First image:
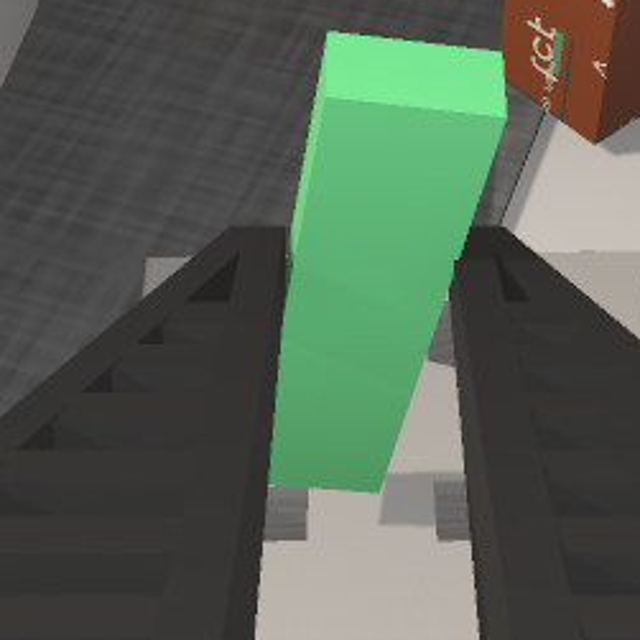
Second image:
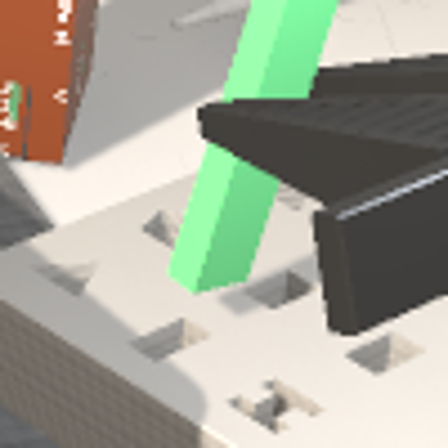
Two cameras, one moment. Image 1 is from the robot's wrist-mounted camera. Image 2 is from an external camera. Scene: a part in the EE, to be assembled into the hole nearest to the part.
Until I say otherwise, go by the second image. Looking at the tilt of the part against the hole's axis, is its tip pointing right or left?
Left

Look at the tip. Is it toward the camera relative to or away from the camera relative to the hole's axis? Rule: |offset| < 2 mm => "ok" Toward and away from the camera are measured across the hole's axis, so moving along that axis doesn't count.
Away

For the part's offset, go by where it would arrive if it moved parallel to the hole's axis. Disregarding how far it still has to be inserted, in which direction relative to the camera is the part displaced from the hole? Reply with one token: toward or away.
away

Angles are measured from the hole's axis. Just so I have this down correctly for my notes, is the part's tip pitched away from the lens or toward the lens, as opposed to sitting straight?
Toward

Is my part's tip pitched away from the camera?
No.
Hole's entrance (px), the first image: (244, 513)
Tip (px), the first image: (316, 460)
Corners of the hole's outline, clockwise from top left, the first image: (183, 486), (308, 484), (307, 540), (179, 542)
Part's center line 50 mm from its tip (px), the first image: (396, 151)
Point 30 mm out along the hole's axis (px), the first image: (225, 341)
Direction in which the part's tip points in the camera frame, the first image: [-0.15, 0.59, 0.79]
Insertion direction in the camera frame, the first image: [0.00, 0.67, 0.74]
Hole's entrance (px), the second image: (170, 339)
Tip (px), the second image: (207, 277)
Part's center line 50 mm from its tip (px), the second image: (288, 25)
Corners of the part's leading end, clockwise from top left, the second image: (166, 273), (221, 260), (247, 280), (193, 294)
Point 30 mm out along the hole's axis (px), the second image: (186, 189)
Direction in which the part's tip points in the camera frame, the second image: [-0.31, 0.87, 0.39]
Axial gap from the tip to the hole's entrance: 9.4 mm
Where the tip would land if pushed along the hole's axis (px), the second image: (202, 322)
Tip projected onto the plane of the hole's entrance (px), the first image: (318, 508)

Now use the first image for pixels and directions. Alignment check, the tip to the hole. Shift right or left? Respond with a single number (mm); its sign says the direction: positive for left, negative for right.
8.3

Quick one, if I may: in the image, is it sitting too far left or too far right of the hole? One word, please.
right

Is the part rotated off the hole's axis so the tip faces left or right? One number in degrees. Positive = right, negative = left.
-8
